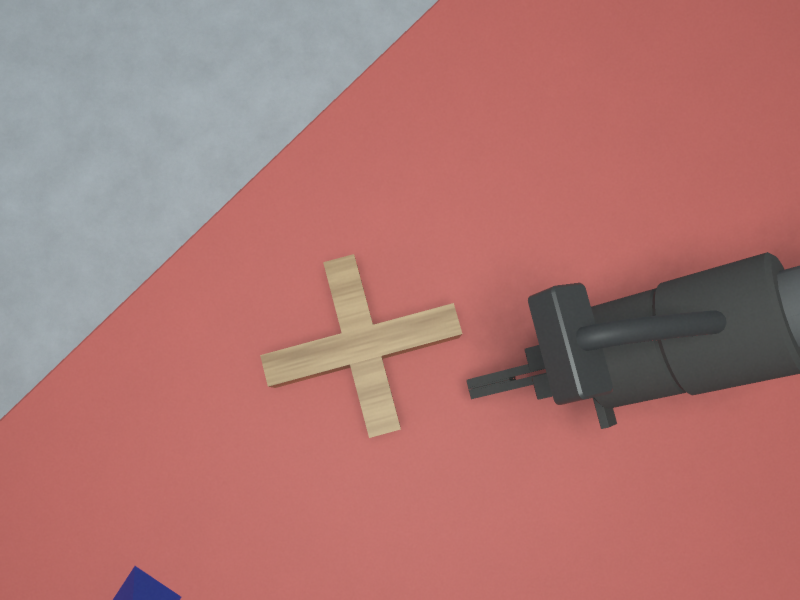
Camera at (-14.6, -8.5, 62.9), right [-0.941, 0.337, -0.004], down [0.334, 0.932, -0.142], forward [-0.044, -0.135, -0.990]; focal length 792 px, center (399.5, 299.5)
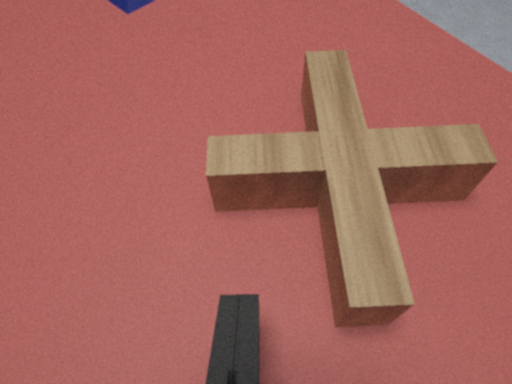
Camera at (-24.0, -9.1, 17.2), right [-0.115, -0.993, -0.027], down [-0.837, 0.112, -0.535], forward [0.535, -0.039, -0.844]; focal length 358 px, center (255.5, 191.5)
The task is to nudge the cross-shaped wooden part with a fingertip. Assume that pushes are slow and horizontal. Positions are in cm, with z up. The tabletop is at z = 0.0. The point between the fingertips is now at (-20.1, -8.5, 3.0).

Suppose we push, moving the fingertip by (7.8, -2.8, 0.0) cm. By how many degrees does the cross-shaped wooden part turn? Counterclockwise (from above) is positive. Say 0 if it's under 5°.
-16
